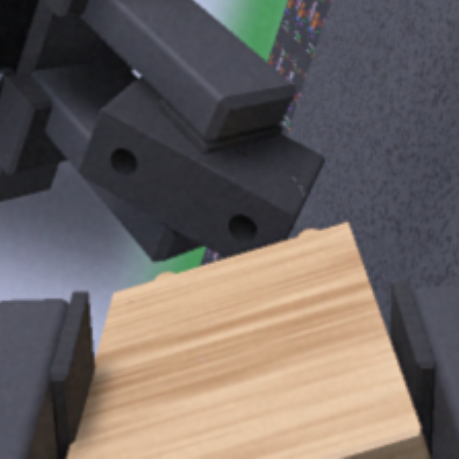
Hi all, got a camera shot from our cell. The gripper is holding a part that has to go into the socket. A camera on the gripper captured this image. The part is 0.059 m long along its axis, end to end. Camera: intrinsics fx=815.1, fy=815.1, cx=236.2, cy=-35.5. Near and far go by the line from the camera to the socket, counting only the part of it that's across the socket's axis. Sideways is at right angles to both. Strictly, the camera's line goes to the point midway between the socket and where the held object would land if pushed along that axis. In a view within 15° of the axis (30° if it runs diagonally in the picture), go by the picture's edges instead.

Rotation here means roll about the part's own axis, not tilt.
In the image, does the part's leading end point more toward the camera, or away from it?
Away
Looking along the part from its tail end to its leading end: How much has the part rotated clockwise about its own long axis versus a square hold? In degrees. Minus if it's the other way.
-15.6
